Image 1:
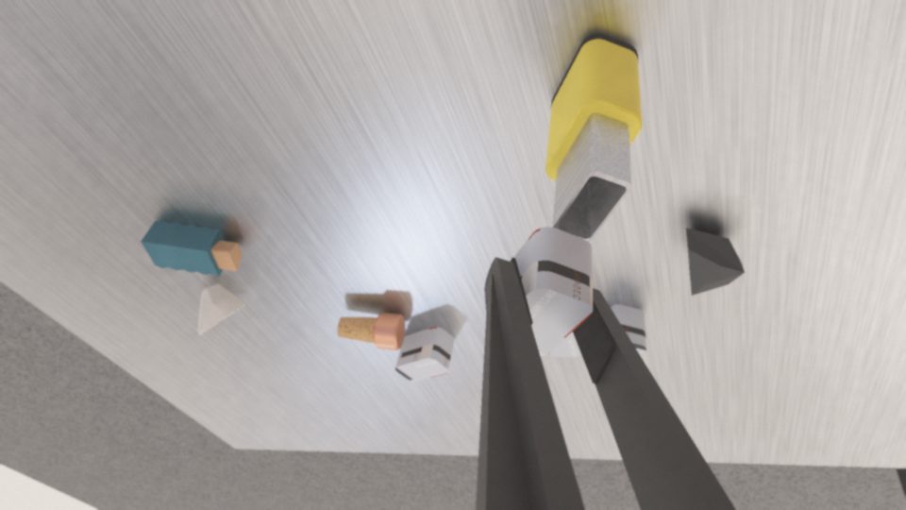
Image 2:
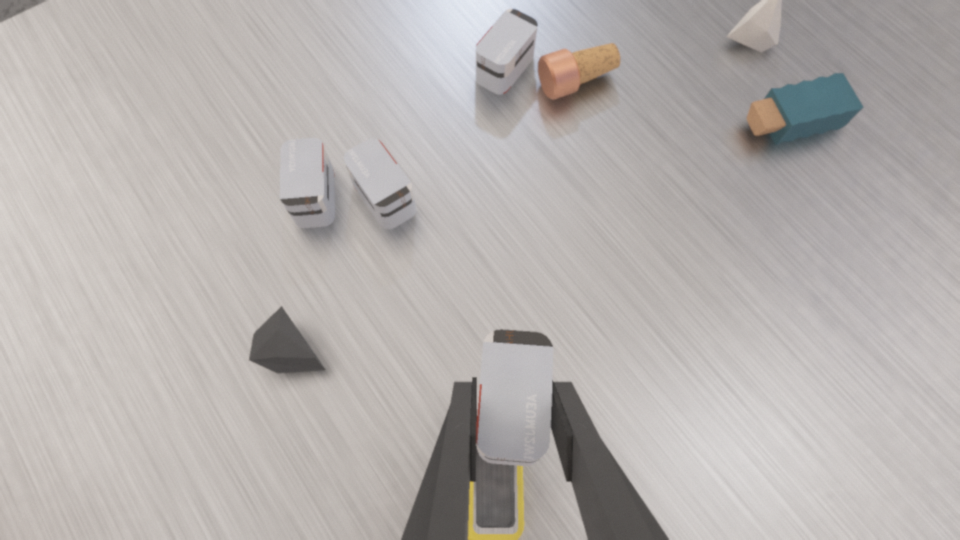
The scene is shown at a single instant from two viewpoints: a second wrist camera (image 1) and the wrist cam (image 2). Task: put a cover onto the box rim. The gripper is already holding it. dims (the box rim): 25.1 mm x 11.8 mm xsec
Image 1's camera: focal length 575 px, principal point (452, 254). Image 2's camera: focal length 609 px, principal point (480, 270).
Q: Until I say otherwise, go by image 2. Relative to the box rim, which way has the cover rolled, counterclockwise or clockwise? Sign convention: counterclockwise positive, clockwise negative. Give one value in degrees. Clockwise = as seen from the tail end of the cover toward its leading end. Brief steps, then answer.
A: Across its leading end, its midline runs from (480, 403) to (544, 408)
Matched to the box rim, that would run from (480, 405) to (544, 405)
So it's rolled about 5° clockwise
Answer: -5

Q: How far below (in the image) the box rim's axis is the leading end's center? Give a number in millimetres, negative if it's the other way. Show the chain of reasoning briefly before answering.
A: Leading end at (512, 405), box rim at (495, 483)
Gap along the axis ≈ 6.4 mm
Pushed straight on, it lands at (510, 409)
Its miss has a component of 74.0 px toward the top of the picture
Scale that way ≈ 3.77 px/mm
Offset = 74.0 / 3.77 = 19.6 mm
Answer: -19.6

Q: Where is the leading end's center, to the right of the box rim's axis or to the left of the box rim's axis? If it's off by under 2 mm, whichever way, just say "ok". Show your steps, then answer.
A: Leading end at (512, 405), box rim at (495, 483)
Gap along the axis ≈ 6.4 mm
Pushed straight on, it lands at (510, 409)
Its miss has a component of 16.6 px right
Scale that way ≈ 3.63 px/mm
Offset = 16.6 / 3.63 = 4.6 mm
Answer: right

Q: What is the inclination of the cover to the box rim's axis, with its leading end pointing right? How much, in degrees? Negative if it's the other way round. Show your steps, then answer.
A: Leading end at (512, 405)
20 mm back along its center line: (515, 392)
If it were straight, that would be at (516, 393)
The difference has a component of 1.6 px left
At about 4.15 px/mm, that's 1.6 / 4.15 = 0.4 mm
Its tail end leans asin(0.4 / 20) = 1° that way, so its leading end points right
Answer: 1

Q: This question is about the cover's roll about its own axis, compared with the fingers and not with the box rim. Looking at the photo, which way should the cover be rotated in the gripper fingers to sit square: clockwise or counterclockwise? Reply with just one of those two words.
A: counterclockwise

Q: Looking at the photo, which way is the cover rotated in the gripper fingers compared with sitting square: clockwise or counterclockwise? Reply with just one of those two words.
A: clockwise

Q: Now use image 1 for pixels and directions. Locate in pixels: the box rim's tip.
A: (589, 209)

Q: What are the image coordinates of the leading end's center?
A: (542, 264)

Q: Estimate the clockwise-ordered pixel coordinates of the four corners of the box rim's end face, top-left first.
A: (591, 169), (634, 184), (588, 244), (550, 231)

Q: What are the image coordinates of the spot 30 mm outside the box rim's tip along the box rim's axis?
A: (587, 299)

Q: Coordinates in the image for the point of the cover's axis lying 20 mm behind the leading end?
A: (538, 322)

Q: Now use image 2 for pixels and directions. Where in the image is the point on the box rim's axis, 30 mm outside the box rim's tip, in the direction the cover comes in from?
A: (499, 478)

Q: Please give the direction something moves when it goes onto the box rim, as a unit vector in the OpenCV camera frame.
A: [-0.01, 0.36, 0.93]

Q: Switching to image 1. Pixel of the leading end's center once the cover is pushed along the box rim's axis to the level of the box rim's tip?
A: (544, 247)

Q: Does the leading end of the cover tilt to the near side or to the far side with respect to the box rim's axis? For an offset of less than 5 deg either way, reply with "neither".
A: neither

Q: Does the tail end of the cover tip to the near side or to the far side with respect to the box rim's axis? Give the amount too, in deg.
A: far side, 1 deg

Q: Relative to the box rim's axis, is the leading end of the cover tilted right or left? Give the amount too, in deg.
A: left, 1 deg
